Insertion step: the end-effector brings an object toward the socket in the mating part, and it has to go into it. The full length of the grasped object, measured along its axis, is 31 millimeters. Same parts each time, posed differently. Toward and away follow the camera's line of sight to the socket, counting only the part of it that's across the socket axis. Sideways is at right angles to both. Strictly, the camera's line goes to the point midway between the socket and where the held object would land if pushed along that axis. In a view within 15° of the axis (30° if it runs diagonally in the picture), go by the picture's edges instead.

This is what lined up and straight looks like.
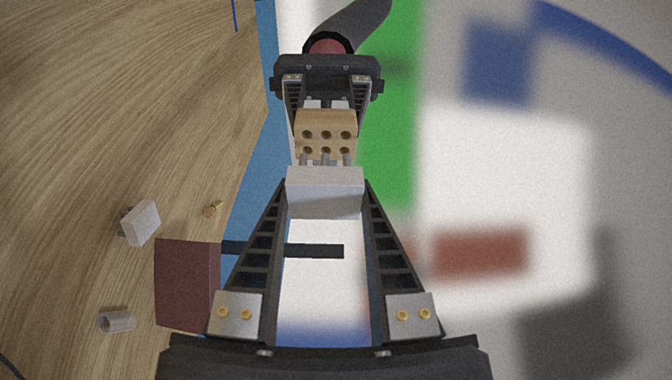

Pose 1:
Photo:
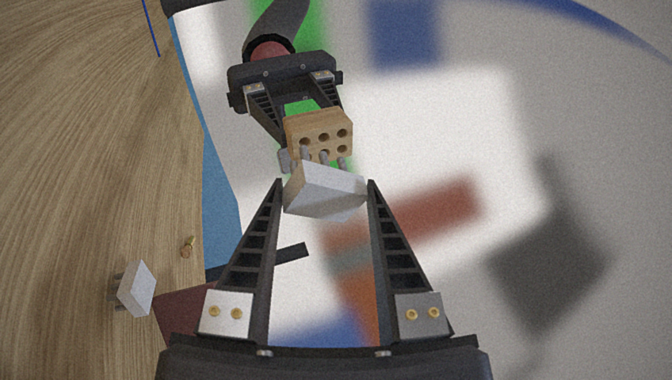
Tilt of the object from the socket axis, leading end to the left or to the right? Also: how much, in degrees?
Right, 11°

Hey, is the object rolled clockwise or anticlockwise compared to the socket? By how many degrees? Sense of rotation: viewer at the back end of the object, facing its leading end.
Clockwise, 31°

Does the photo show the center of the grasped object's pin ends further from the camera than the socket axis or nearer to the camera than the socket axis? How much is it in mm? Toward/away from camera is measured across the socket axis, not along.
Nearer, 4.7 mm

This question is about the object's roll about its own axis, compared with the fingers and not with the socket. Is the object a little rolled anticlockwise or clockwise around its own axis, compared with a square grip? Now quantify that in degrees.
Clockwise, 30°

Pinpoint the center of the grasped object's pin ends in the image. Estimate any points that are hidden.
(317, 161)

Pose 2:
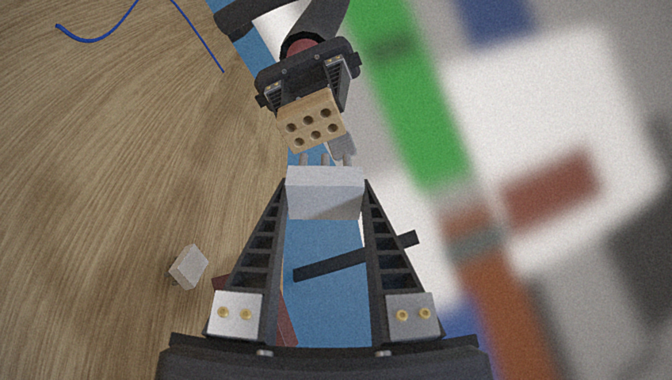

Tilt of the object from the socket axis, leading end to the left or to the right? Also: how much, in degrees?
Right, 6°

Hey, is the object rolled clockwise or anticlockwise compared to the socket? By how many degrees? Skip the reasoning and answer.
Clockwise, 23°

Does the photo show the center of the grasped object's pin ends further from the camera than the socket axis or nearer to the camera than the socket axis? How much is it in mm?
Further, 8.1 mm

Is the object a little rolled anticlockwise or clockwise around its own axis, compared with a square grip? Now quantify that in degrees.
0°

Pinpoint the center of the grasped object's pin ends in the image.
(325, 164)
